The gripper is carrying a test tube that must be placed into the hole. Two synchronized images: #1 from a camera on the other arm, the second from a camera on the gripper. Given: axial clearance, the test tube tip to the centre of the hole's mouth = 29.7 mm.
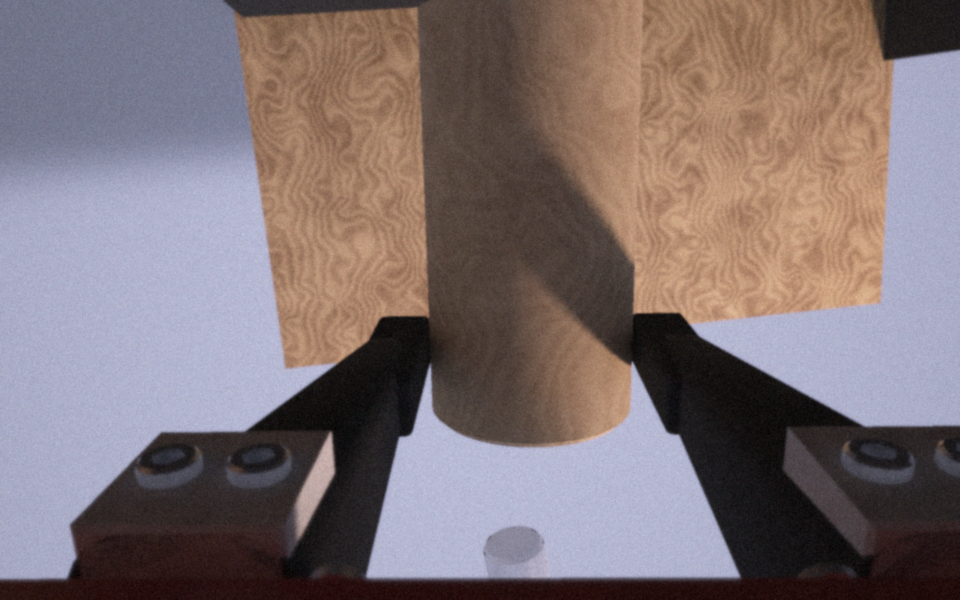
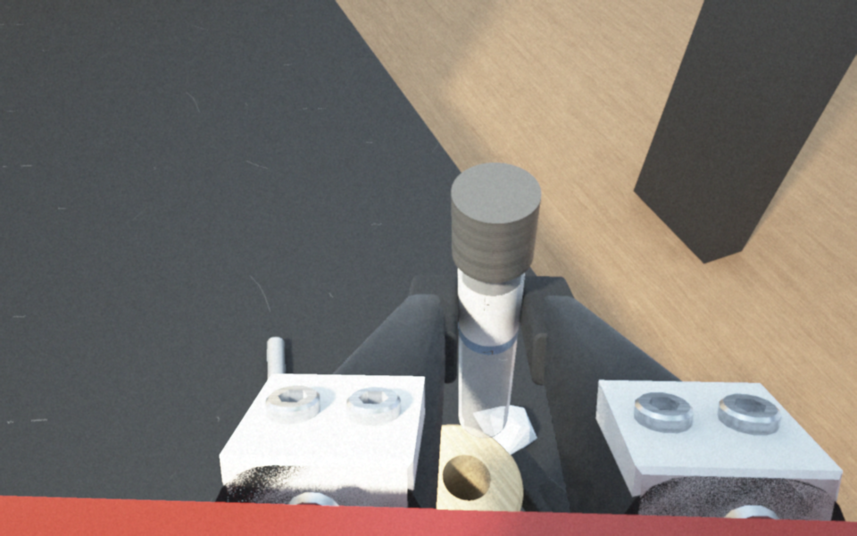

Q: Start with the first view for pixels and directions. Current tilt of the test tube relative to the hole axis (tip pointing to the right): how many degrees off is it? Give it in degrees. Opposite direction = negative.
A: -8.4
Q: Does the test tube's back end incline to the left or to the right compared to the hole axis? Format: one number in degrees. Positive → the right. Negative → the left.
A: 8.4
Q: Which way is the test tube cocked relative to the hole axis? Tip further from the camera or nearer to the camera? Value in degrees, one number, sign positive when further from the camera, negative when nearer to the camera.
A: -1.5
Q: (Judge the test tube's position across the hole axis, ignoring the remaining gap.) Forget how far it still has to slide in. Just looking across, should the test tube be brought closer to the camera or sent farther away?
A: closer
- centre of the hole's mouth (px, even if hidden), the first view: (516, 409)
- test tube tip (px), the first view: (512, 541)
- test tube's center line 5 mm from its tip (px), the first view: (516, 562)
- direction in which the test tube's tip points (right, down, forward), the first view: [-0.17, -0.95, -0.25]
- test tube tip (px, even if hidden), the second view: (483, 417)
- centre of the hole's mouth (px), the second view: (466, 477)
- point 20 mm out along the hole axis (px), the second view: (477, 442)
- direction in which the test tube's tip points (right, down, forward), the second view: [0.04, 0.66, 0.75]
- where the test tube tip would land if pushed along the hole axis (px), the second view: (467, 472)
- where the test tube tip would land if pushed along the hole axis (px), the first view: (511, 406)
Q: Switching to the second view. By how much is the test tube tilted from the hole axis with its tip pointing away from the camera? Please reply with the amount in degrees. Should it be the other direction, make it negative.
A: 5.7
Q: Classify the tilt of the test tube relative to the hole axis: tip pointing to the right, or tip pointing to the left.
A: right
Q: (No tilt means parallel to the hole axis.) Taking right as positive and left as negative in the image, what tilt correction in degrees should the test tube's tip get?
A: -6.4°
